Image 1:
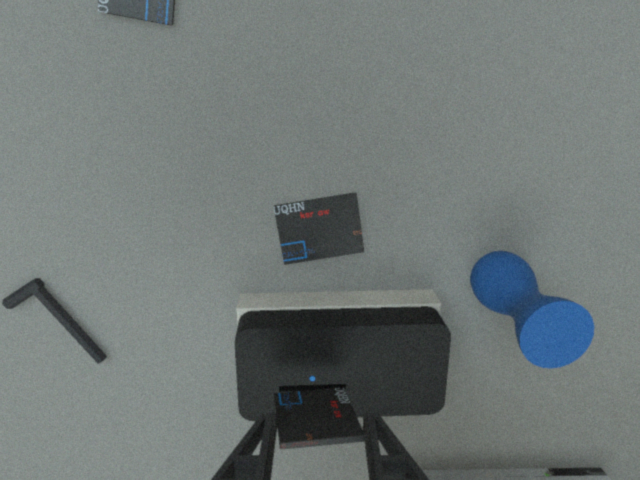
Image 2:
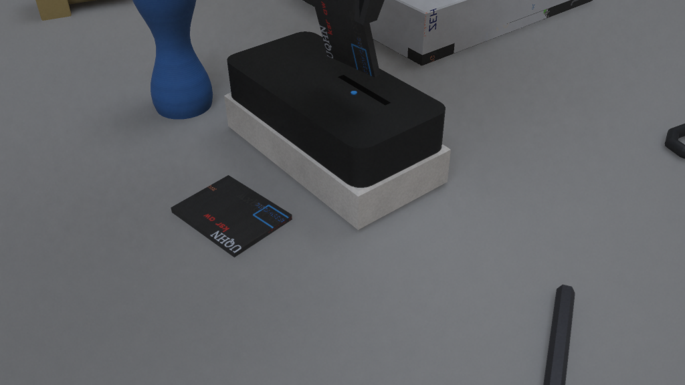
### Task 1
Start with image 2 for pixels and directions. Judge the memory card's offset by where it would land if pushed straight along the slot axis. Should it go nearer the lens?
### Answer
No
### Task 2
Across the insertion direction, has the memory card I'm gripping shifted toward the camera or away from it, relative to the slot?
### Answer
It has shifted toward the camera.
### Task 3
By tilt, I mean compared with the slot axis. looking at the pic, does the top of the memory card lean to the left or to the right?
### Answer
left
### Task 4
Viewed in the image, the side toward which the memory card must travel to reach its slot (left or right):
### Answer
Right
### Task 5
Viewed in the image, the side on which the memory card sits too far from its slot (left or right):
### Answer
Left
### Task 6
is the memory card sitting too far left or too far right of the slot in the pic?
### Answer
too far left
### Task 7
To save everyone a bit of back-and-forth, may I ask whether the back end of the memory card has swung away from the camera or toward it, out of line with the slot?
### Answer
Toward
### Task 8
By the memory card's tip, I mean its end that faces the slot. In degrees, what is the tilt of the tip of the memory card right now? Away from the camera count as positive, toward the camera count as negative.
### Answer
+3°
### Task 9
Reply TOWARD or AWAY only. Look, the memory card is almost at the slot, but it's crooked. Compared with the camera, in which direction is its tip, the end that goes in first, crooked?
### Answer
AWAY
